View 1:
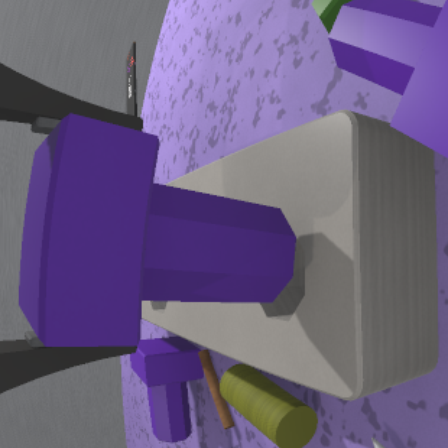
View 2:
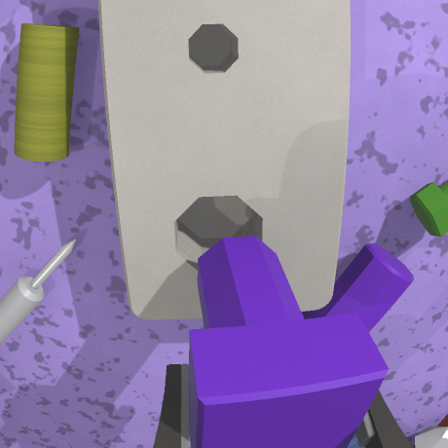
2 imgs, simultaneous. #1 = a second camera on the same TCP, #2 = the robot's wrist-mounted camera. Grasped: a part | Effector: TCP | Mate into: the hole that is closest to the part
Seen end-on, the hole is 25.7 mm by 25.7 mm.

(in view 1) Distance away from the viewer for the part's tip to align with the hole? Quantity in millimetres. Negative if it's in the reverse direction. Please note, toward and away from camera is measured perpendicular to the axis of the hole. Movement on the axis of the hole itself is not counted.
6.7

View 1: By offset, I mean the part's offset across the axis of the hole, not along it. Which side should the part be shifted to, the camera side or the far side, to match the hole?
The far side, 6.7 mm.

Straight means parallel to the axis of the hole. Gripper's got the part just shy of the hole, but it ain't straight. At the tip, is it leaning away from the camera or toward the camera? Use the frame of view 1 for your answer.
Away

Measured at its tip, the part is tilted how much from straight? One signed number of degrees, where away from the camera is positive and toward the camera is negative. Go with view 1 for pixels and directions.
+7°

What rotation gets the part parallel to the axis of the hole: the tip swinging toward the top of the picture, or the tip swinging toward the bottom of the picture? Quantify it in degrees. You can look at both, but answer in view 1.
5° up

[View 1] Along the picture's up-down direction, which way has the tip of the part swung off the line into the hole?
Downward

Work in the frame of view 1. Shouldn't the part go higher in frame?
No
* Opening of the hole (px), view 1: (275, 271)
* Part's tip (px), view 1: (267, 254)
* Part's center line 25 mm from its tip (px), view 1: (176, 245)
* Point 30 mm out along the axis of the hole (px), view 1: (169, 274)
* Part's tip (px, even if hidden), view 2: (235, 266)
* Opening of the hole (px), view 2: (218, 236)
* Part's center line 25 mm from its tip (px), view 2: (253, 329)
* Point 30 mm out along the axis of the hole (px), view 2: (226, 296)
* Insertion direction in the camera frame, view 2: [-0.01, -0.29, 0.96]
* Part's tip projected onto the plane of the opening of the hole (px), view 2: (233, 255)
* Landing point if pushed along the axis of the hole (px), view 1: (289, 254)

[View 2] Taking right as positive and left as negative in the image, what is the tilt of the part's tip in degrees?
-4°

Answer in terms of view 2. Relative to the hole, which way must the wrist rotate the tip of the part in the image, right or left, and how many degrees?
Right, 4 degrees
